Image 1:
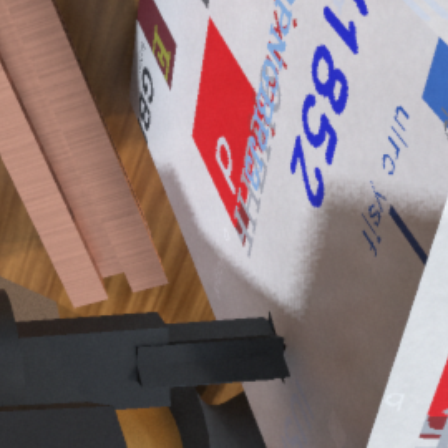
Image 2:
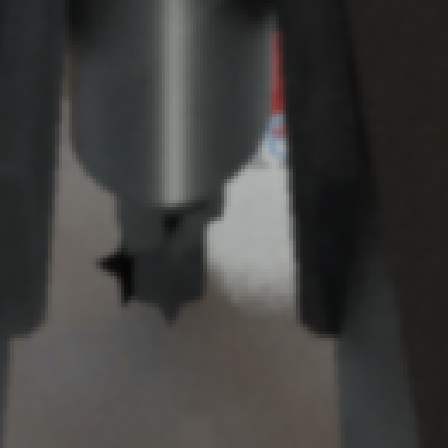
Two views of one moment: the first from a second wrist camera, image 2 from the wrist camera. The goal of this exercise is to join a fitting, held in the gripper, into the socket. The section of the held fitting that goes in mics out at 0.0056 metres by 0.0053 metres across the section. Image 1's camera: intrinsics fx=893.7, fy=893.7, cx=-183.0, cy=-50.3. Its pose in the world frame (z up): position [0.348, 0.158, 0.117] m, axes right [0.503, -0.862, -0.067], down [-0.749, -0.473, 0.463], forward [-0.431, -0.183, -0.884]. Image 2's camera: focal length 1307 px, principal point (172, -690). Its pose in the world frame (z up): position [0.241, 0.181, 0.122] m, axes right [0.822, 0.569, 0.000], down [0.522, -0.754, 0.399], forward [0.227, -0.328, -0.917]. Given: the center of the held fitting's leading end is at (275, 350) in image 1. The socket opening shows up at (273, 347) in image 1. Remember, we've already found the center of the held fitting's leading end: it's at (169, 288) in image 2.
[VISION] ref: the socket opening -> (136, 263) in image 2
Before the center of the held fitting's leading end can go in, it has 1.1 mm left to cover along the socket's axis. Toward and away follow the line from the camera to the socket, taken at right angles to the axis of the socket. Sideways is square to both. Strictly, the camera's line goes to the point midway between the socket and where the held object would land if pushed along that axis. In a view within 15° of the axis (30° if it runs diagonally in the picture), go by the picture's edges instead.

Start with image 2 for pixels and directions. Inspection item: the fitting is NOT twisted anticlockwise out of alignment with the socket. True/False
False
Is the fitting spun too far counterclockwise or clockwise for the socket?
Counterclockwise
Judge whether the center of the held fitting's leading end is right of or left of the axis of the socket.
right
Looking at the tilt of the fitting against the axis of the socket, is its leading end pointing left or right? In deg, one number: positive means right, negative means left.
-0.2
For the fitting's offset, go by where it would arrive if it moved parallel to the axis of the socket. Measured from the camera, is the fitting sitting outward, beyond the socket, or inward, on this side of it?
Inward
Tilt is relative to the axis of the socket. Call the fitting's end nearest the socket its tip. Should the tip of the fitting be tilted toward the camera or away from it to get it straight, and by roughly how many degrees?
Toward the camera, 5.4°
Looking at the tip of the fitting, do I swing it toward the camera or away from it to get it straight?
Toward
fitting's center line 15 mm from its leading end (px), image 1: (114, 361)
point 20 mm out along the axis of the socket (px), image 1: (62, 346)
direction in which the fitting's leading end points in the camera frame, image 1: [1.00, -0.08, -0.01]
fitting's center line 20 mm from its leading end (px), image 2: (170, 146)
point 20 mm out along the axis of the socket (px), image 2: (134, 98)
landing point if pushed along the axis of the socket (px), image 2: (169, 296)
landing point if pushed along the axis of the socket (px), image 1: (287, 350)
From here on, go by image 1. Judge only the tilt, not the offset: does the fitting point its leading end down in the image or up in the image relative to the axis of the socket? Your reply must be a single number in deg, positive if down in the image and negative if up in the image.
-4.0
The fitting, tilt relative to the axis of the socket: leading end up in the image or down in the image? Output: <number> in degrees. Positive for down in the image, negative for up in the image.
-4.0
